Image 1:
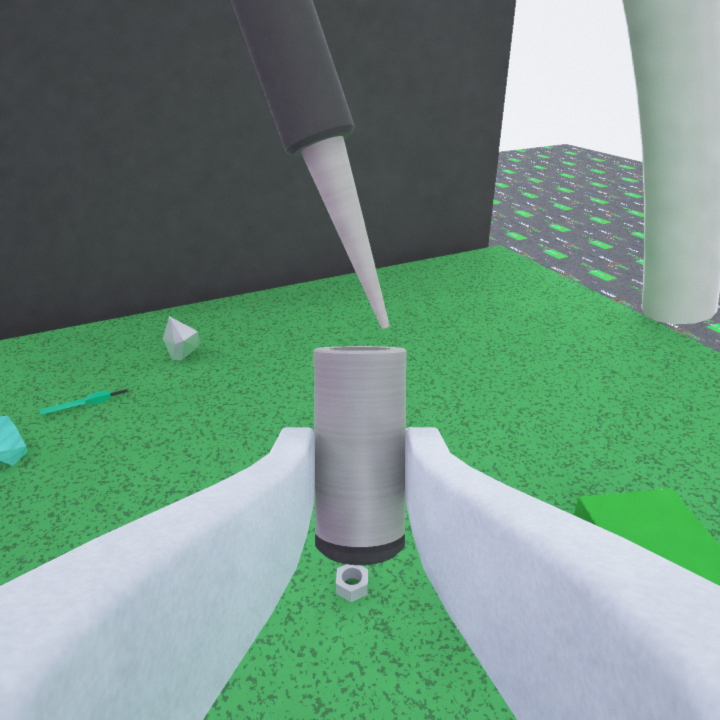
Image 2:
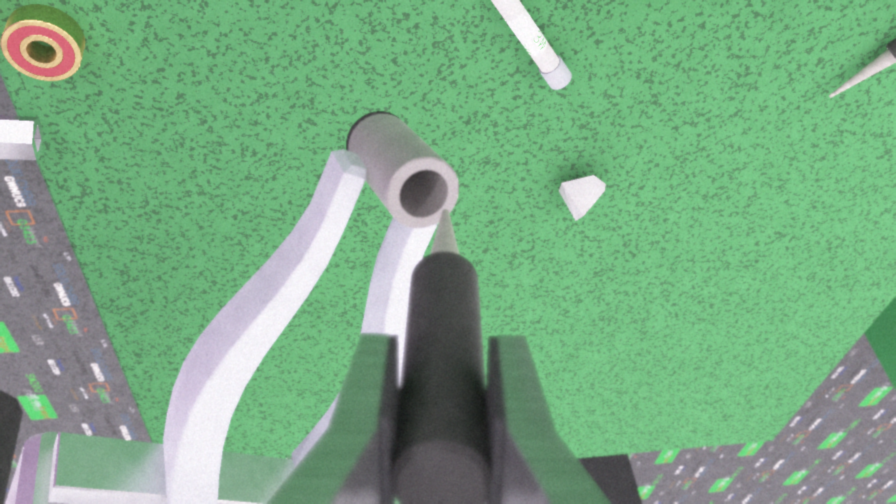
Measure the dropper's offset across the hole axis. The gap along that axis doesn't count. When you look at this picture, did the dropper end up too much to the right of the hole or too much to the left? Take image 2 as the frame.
right
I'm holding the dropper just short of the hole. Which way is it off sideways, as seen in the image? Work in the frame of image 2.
Right.
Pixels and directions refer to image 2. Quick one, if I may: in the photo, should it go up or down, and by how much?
Up, 3.6 mm
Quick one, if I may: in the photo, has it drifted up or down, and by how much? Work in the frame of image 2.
Down, 3.6 mm
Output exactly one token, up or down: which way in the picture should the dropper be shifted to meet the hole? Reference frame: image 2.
up
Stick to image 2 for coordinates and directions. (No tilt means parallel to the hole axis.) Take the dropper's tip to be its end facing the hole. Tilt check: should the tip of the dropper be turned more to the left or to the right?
left
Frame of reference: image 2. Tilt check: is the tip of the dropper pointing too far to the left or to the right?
right
